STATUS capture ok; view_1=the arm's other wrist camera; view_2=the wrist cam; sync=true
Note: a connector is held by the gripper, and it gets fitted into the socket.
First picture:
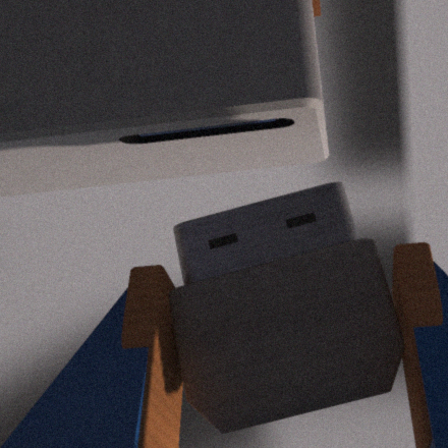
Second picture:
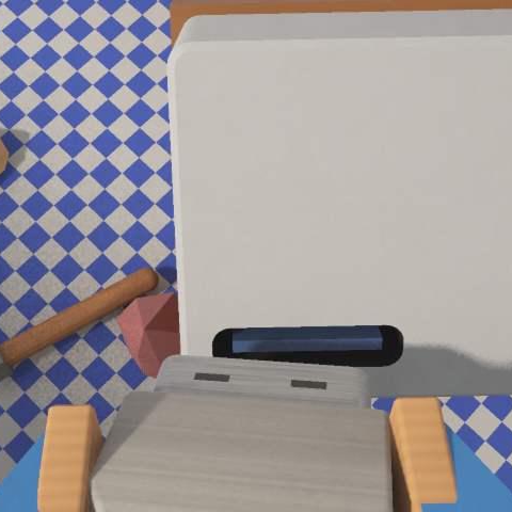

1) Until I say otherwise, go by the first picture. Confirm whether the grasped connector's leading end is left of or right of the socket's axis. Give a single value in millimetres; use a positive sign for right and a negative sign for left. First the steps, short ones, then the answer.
Leading end at (258, 206), socket at (206, 131)
Gap along the axis ≈ 14.0 mm
Pushed straight in, it lands at (251, 129)
Its miss has a component of 44.9 px right
Scale that way ≈ 5.53 px/mm
Offset = 44.9 / 5.53 = 8.1 mm
So: 8.1
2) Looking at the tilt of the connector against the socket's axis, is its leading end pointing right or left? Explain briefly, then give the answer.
Leading end at (258, 206)
30 mm back along its center line: (300, 381)
If it were straight, that would be at (273, 383)
The difference has a component of 25.3 px right
At about 6.02 px/mm, that's 25.3 / 6.02 = 4.2 mm
Its rear end leans asin(4.2 / 30) = 8° that way, so its leading end points left
So: Left
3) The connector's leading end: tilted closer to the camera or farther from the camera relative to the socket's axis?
Farther
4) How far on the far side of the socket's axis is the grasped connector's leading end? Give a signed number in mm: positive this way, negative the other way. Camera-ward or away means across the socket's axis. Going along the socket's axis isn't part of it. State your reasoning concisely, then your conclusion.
The first picture: leading end at (258, 206), socket at (206, 131)
The second picture: leading end at (264, 379), socket at (307, 347)
Let g be the gap along the axis, d the offset away from the first picture's camera, and s the offset to the right in the first picture
s ≈ 8.1 mm
In the first picture it looks 13.9 mm out along the axis: 0.97 g + 0.22 d - 0.01 s = 13.9
In the second picture it looks 3.5 mm out along the axis: 0.49 g - 0.82 d - 0.3 s = 3.5
Solving: g = 14.1 mm, d = 1.2 mm
So: 1.2
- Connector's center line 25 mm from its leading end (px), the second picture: (240, 504)
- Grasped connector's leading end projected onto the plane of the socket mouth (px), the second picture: (260, 335)
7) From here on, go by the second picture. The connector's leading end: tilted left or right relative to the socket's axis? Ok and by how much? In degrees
Right, 10°
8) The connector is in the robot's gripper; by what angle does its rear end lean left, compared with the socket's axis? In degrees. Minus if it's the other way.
10
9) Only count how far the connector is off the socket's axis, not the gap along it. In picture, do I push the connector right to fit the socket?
Yes
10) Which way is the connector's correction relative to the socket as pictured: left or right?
Right
